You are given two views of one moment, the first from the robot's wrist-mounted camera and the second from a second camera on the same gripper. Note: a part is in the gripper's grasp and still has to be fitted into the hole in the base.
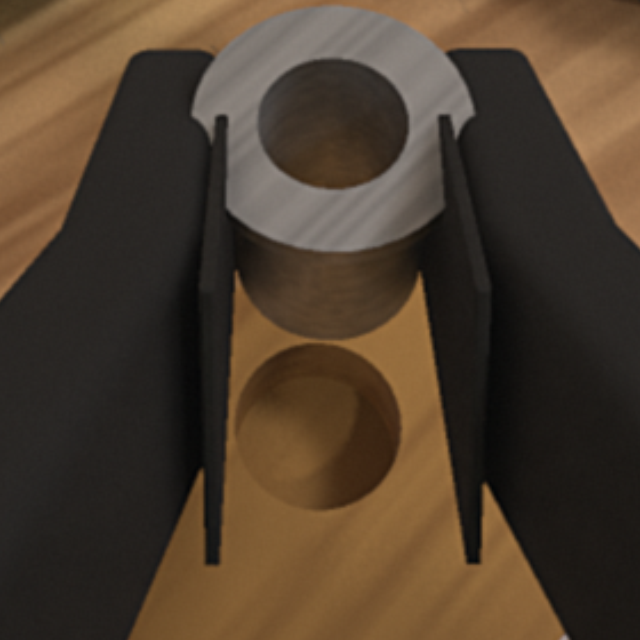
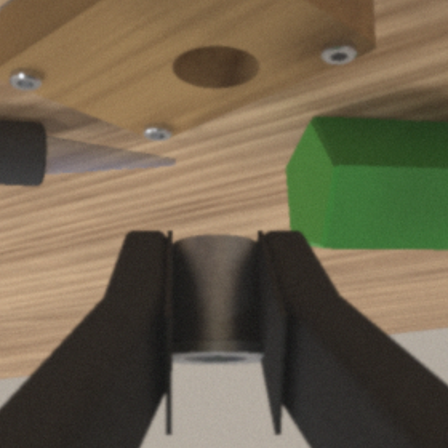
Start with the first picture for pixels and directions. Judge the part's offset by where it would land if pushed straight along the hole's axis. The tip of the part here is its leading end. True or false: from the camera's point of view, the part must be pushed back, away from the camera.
False

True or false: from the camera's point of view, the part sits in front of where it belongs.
False

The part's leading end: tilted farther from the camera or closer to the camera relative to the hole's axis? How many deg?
Closer, 3°

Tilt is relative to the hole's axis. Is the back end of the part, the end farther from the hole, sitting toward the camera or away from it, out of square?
Away from it

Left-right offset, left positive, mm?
1 mm

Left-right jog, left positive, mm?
-1 mm
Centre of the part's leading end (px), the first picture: (328, 252)
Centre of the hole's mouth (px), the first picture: (318, 424)
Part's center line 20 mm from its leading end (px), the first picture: (332, 129)
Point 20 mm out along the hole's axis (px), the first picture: (326, 351)
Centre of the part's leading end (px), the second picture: (215, 244)
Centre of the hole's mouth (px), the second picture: (215, 68)
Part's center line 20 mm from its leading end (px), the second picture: (216, 353)
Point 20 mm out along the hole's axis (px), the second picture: (214, 165)
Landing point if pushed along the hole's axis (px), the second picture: (217, 76)
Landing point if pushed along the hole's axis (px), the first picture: (313, 392)

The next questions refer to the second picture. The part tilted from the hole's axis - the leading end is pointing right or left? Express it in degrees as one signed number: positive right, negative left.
-1

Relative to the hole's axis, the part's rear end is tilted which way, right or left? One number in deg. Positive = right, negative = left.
1

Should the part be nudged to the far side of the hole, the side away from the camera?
No

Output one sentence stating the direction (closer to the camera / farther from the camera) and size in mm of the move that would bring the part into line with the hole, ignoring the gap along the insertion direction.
Move it 3 mm closer to the camera.
